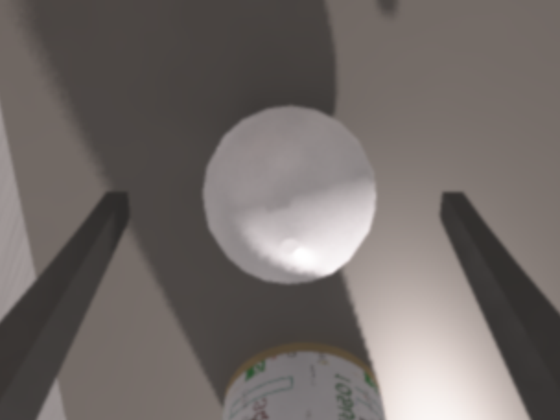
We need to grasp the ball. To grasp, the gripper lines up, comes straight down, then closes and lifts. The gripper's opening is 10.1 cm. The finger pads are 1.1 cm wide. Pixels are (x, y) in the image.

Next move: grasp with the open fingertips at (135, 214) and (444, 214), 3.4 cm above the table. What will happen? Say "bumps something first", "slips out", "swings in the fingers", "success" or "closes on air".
success
